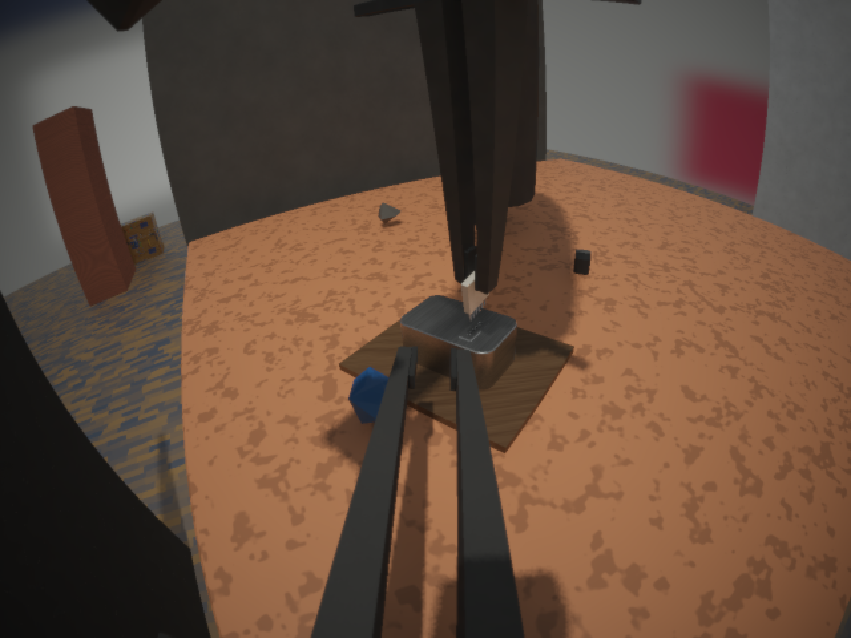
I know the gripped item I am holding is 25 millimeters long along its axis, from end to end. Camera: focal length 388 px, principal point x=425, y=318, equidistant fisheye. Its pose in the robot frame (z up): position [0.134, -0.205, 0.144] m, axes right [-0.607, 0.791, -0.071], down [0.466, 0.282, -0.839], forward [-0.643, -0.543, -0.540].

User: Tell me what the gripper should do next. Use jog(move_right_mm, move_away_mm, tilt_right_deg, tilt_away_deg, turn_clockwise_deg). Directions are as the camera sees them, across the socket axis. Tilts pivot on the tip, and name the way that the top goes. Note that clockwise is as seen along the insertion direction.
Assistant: jog(-1.6, 1.5, 4, 15, -5)
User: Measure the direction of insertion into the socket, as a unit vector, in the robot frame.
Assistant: [0.00, 0.00, -1.00]
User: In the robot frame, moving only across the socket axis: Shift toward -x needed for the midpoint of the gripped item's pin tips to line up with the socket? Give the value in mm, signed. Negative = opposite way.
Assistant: 0.5
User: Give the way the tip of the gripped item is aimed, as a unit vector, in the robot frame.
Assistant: [-0.25, -0.08, -0.96]
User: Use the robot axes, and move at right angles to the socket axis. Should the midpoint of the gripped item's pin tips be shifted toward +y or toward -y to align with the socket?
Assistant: -y
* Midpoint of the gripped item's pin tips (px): x=477, y=312
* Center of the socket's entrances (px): x=474, y=328
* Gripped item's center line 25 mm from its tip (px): x=474, y=275
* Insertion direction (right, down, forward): [0.07, 0.84, 0.54]
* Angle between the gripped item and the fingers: 9.0 degrees
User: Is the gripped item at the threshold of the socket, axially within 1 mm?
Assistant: No
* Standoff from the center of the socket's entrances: 10.7 mm
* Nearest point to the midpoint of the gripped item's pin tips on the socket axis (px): x=474, y=310
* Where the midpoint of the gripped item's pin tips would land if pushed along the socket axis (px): x=477, y=330
